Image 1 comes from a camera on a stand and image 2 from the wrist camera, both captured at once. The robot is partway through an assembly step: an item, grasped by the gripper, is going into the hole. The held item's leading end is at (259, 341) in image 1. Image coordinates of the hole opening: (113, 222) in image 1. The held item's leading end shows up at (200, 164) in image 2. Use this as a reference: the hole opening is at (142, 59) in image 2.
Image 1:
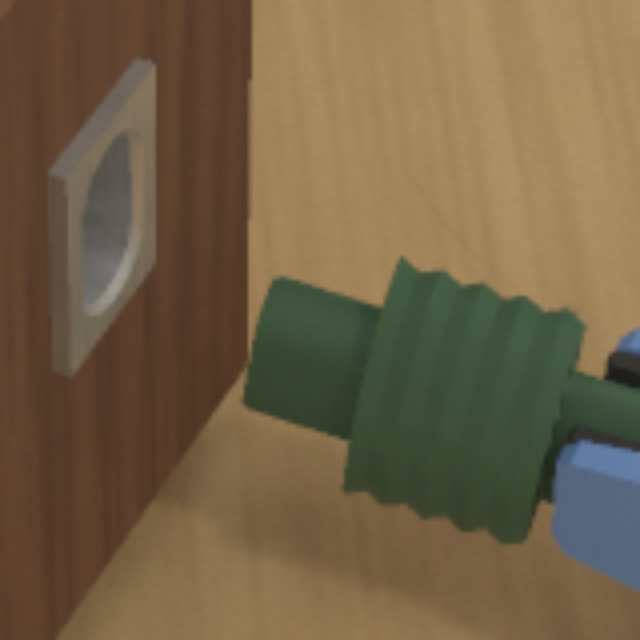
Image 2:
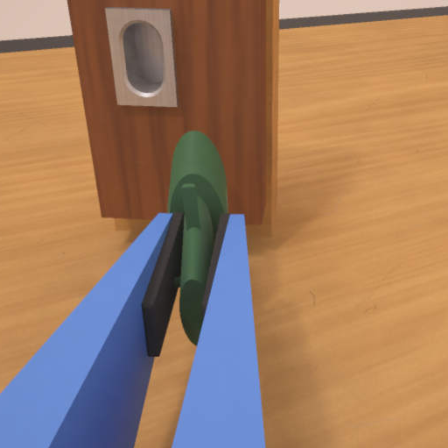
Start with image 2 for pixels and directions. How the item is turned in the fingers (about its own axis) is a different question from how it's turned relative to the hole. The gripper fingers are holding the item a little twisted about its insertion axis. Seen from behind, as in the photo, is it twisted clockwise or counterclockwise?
Counterclockwise
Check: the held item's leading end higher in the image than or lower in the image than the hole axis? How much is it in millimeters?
24 mm lower
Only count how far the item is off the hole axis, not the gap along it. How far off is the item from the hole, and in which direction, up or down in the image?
24 mm down
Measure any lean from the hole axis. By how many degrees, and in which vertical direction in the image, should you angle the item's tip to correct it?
7° down
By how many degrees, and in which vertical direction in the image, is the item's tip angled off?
7° up
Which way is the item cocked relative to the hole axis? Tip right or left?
left
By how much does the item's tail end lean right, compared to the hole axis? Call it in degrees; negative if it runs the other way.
9
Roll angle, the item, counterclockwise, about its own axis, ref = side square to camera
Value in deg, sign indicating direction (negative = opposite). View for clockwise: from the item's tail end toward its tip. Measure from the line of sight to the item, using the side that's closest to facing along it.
7
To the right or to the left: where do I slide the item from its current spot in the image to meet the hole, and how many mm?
To the left, 13 mm
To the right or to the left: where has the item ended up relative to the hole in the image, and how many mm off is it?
To the right, 13 mm
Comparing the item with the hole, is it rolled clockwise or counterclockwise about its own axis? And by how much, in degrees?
2° counterclockwise
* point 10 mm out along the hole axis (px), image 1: (224, 263)
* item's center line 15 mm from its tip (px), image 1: (427, 394)
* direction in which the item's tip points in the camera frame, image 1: [-0.95, -0.30, 0.13]
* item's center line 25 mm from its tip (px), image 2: (198, 224)
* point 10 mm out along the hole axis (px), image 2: (130, 70)
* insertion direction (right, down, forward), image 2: [0.06, -0.50, 0.86]
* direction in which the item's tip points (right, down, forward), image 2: [-0.11, -0.60, 0.79]
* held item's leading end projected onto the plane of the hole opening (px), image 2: (205, 154)
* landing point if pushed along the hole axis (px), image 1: (191, 315)
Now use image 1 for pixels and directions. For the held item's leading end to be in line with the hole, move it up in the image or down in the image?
up
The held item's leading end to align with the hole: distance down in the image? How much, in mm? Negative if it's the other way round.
-5
